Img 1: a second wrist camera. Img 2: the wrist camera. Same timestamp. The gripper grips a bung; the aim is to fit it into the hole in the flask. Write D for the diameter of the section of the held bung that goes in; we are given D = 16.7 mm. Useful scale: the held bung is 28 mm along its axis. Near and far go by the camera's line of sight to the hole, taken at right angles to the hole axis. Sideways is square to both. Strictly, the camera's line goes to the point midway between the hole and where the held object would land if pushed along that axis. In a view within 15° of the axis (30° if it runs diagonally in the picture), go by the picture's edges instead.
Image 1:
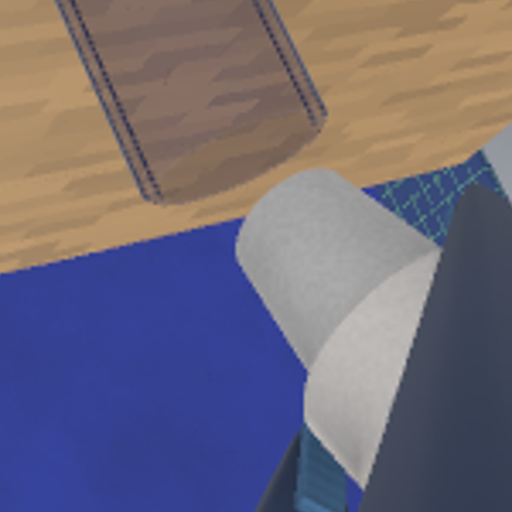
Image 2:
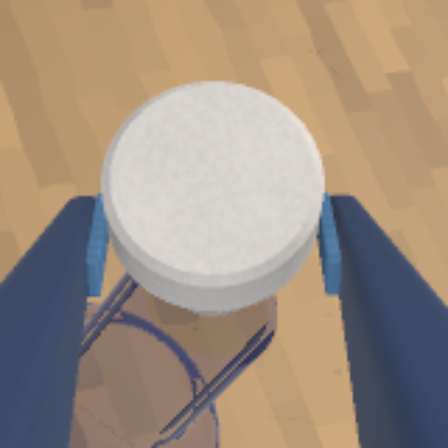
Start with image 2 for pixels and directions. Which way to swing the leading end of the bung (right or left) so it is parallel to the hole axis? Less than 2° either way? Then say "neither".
Left
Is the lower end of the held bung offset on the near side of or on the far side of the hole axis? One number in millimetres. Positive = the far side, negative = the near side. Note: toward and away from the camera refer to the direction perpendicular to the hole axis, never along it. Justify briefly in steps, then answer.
Image 2: leading end at [213, 265], hole at [206, 296]
Image 1: leading end at [292, 222], hole at [236, 158]
Let g be the gap along the axis, d the offset away from image 2's camera, and s the offset to the right in image 2
s ≈ -1.9 mm
In image 2 it looks 3.4 mm out along the axis: 0.59 g + 0.81 d + 0.01 s = 3.4
In image 1 it looks 7.9 mm out along the axis: 0.96 g + 0.28 d - 0.03 s = 7.9
Solving: g = 8.8 mm, d = -2.2 mm
Final answer: -2.2
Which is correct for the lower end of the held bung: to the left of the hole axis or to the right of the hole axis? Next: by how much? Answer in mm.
1.9 mm left
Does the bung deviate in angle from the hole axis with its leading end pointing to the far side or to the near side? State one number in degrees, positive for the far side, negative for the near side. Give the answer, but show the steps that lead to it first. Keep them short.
Leading end at [213, 265]
20 mm back along its center line: [212, 205]
If it were straight, that would be at [283, 181]
The difference has a component of 52.4 px to the near side
At about 6.95 px/mm, that's 52.4 / 6.95 = 7.5 mm
Its rear end leans asin(7.5 / 20) = 22° that way, so its leading end points to the far side
Final answer: +22
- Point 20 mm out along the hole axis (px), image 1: [323, 339]
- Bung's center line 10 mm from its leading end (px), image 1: [353, 287]
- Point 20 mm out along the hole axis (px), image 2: [273, 219]
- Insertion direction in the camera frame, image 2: [-0.38, 0.65, 0.66]
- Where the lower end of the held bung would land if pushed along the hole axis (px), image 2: [185, 297]
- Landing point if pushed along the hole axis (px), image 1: [253, 143]
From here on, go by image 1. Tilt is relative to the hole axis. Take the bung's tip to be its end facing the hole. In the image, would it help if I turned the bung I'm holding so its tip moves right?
Yes
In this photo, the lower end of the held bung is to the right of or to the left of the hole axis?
Right
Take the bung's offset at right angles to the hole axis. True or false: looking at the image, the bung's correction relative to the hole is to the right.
False
